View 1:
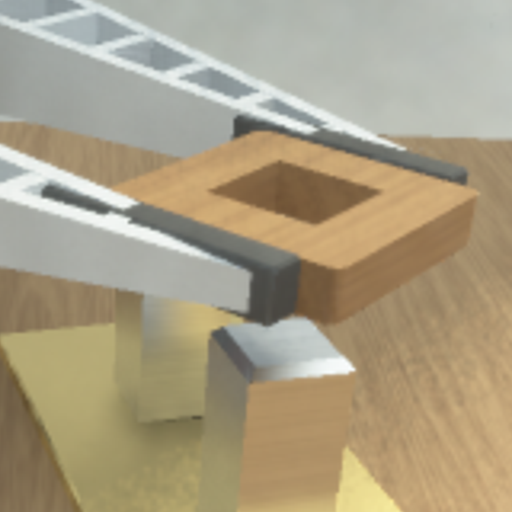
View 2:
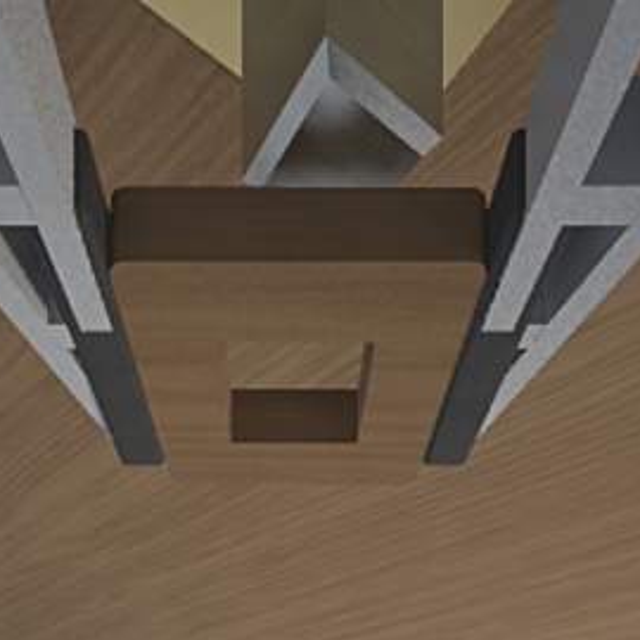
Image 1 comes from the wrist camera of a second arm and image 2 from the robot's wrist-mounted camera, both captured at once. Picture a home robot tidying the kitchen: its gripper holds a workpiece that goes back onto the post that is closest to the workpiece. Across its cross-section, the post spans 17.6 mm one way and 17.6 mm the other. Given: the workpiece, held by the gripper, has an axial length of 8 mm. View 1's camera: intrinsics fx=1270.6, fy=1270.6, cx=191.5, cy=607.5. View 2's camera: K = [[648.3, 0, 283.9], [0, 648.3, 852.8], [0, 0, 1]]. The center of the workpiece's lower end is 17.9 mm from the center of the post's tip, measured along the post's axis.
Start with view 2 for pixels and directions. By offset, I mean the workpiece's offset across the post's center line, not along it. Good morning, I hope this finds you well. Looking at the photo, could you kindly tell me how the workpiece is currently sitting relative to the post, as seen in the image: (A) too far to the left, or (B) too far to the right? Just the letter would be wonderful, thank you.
A
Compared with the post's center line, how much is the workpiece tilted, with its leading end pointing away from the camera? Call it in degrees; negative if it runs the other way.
0
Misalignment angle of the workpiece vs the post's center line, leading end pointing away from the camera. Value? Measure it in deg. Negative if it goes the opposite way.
0
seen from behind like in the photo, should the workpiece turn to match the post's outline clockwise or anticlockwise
clockwise
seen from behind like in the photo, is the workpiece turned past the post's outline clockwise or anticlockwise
anticlockwise
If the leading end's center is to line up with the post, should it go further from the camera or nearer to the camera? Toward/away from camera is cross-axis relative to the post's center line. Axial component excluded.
nearer
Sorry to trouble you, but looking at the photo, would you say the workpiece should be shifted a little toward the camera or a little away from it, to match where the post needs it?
toward
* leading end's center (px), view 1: [290, 245]
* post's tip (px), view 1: [282, 341]
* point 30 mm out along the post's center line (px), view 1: [303, 145]
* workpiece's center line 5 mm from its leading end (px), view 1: [294, 211]
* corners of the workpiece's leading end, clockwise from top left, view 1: [101, 246], [257, 178], [472, 244], [332, 329]
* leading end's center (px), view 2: [295, 338]
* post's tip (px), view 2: [339, 173]
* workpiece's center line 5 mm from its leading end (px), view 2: [295, 377]
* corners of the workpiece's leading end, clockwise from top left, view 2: [105, 183], [491, 184], [414, 435], [172, 434]
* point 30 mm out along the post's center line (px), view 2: [339, 416]
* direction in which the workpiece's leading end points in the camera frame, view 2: [0.00, -1.00, 0.00]
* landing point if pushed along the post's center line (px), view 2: [295, 198]
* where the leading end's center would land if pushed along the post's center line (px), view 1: [278, 359]
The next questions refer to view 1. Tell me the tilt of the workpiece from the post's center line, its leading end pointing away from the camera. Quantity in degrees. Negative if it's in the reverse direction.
0
